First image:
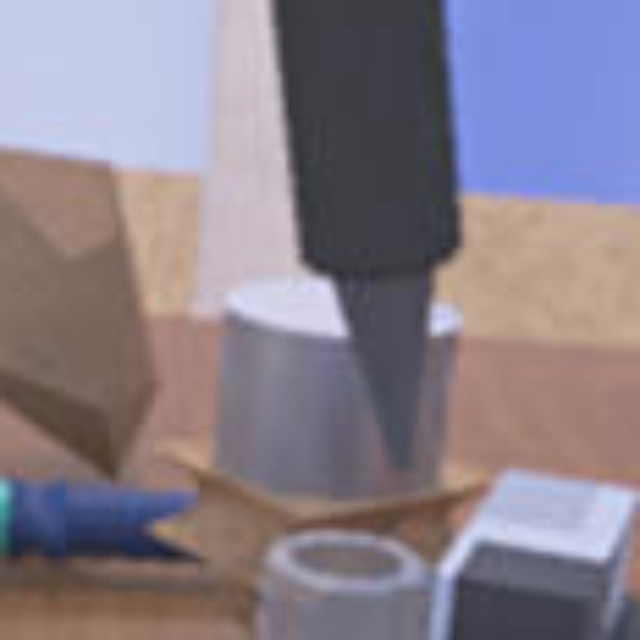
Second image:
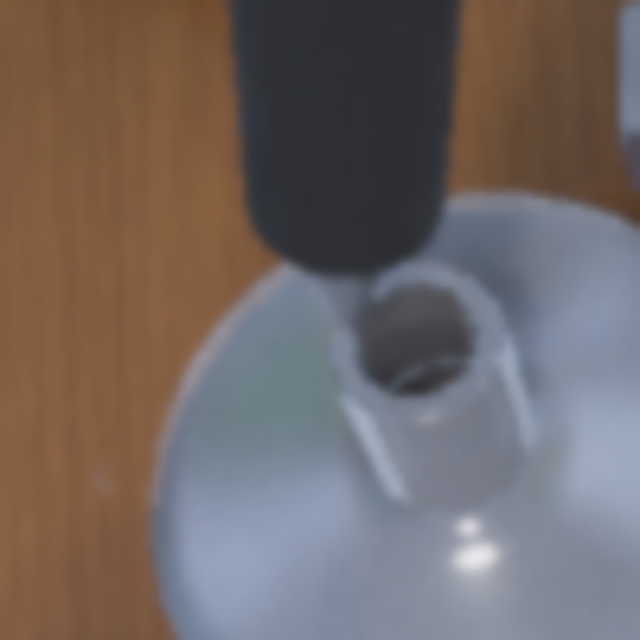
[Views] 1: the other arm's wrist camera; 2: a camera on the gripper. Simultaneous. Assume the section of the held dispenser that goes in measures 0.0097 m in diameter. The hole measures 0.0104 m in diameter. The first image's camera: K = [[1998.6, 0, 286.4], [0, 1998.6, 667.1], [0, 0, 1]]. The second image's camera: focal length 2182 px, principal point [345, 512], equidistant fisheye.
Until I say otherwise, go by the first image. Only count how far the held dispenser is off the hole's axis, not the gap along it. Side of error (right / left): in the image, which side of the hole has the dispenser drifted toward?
Right

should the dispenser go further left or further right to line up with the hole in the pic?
further left

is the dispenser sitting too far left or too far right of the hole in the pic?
too far right

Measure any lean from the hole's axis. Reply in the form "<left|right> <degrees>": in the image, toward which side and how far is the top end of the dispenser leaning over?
left 11

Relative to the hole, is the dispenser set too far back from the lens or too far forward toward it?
Too far back from the lens, 2 mm.

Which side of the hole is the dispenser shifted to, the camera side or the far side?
The far side, 2 mm.

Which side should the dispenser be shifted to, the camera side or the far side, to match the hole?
The camera side, 2 mm.
